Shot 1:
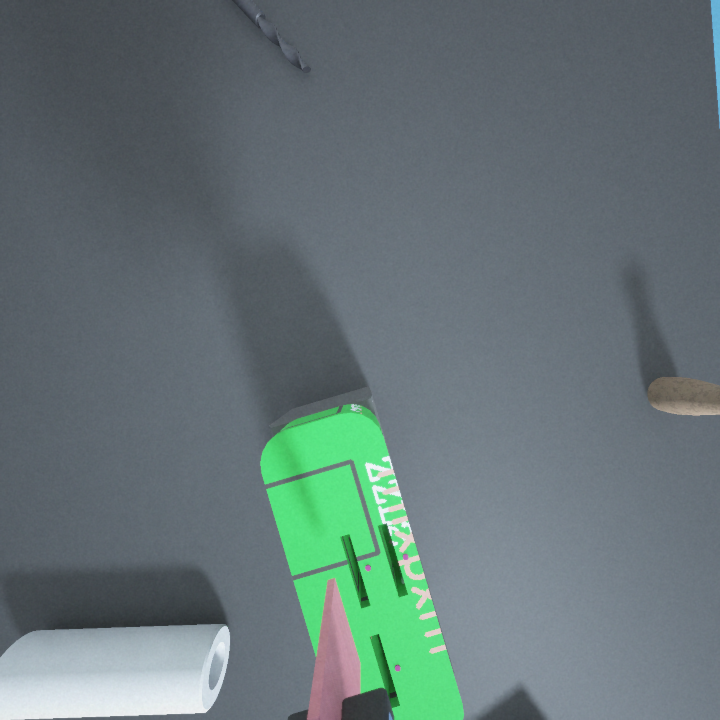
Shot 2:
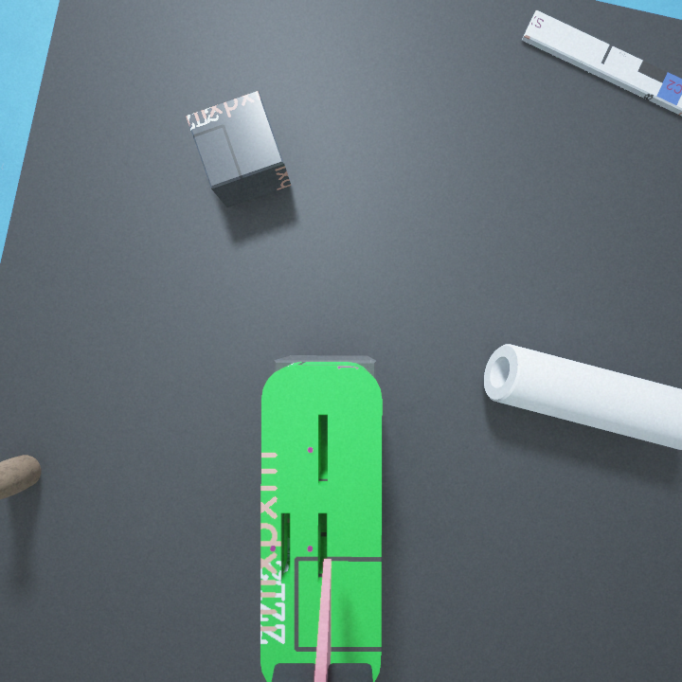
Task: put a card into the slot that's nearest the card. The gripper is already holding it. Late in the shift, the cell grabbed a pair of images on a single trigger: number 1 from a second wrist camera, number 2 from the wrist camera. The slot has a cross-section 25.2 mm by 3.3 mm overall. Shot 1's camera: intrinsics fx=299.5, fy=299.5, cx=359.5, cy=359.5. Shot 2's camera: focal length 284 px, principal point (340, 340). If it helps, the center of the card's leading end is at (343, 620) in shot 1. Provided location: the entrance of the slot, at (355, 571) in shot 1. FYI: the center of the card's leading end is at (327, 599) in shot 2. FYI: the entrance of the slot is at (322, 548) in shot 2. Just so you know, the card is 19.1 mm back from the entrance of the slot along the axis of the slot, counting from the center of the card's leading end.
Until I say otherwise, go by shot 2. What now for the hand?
Move the card 2.7 mm to the left and 0.7 mm toward the viewer. Then push it straight in.
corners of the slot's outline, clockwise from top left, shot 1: (339, 536), (349, 533), (370, 605), (361, 608)
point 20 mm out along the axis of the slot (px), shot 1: (354, 623)
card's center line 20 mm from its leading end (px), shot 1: (338, 704)
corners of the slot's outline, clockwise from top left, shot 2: (318, 512), (327, 512), (327, 583), (317, 583)
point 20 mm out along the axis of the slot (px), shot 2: (318, 599)
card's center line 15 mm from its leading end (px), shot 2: (324, 658)
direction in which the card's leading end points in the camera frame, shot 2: [0.00, 0.00, 1.00]
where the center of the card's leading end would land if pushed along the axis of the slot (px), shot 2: (330, 550)
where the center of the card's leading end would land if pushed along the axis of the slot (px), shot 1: (347, 571)
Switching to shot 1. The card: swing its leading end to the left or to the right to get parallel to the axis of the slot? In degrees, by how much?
0°
